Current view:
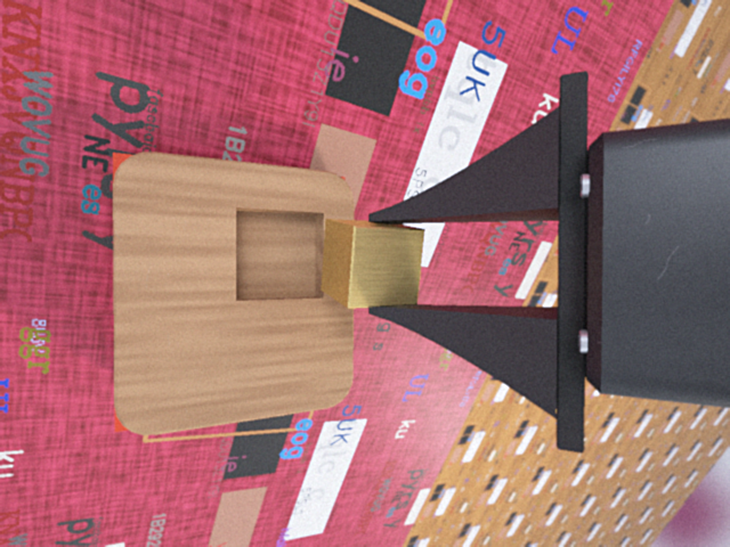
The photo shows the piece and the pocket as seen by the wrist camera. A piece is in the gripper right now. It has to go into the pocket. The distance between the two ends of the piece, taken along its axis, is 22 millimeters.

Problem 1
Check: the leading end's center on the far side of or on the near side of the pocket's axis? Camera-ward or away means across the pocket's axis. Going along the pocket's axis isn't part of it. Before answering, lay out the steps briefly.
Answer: Leading end at (355, 255), pocket at (281, 254)
Gap along the axis ≈ 11.2 mm
Pushed straight in, it lands at (342, 255)
Its miss has a component of 59.8 px to the far side
Scale that way ≈ 2.76 px/mm
Offset = 59.8 / 2.76 = 21.7 mm
Answer: Far side
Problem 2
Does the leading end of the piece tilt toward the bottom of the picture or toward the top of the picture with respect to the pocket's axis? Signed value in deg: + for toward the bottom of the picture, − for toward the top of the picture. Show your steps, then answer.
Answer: Leading end at (355, 255)
20 mm back along its center line: (384, 266)
If it were straight, that would be at (385, 253)
The difference has a component of 12.4 px toward the bottom of the picture
At about 3.45 px/mm, that's 12.4 / 3.45 = 3.6 mm
Its back end leans asin(3.6 / 20) = 10° that way, so its leading end points toward the top of the picture
Answer: -10
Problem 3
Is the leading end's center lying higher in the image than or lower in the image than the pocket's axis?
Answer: Lower
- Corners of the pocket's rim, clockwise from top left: (236, 207), (323, 212), (323, 298), (236, 300)
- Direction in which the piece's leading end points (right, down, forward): [-0.43, -0.20, 0.88]
